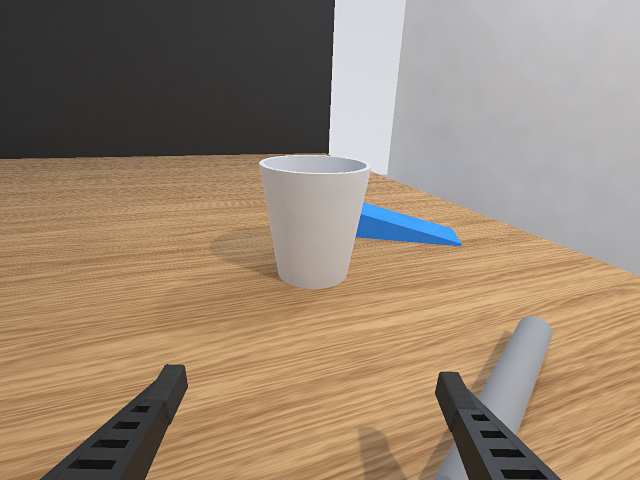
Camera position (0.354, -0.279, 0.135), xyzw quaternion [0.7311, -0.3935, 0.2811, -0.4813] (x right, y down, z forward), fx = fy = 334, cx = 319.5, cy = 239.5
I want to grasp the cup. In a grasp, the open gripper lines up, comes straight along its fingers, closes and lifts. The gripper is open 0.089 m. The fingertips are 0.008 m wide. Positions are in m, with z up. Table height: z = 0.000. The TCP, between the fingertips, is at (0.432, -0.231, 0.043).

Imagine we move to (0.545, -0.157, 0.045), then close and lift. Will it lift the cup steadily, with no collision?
No.

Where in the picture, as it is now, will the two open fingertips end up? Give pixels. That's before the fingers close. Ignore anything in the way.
(253, 234) and (374, 237)

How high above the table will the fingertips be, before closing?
0.045 m
